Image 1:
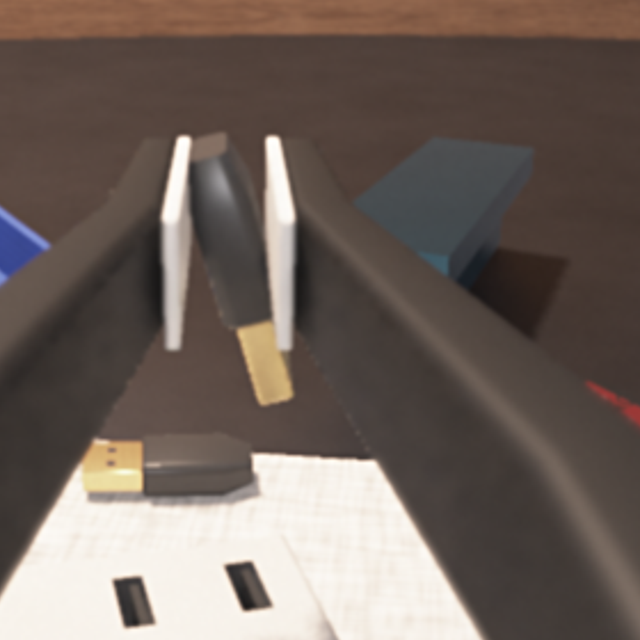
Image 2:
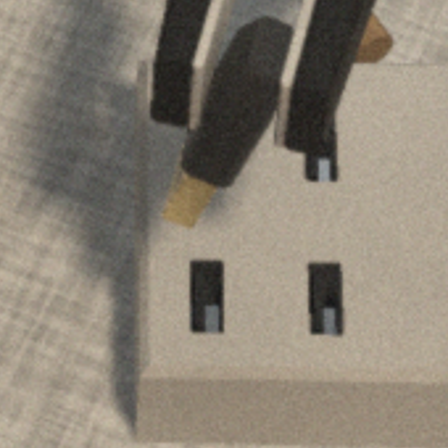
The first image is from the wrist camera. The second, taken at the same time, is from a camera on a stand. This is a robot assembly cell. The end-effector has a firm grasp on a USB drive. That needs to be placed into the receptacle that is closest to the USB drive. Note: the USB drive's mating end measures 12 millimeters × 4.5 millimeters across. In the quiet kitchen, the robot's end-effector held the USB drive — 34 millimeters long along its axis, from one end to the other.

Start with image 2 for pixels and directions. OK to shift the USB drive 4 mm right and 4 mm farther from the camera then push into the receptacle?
No. Tilt the USB drive's rear end 16° left, pivoting on its tip. Turn it 14° counterclockwise, as seen from its rear end. Then make that move, and guide it straight in.
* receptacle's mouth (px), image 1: [247, 585]
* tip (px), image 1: [275, 379]
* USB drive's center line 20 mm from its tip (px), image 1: [236, 247]
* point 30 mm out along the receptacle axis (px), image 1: [249, 404]
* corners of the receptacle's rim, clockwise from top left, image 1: [221, 563], [252, 559], [275, 608], [242, 613]
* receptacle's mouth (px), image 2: [206, 296]
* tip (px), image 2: [185, 190]
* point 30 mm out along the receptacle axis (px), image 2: [218, 175]
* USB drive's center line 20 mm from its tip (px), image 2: [235, 108]
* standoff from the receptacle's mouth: 31 mm
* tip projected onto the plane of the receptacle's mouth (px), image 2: [174, 317]
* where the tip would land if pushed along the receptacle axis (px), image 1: [271, 566]

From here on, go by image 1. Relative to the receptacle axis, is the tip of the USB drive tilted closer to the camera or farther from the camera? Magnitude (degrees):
4° farther

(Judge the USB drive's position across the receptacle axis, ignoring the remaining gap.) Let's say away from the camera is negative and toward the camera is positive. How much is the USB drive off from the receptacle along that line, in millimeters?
-5 mm

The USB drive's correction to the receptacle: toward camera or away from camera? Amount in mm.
Toward camera, 5 mm.
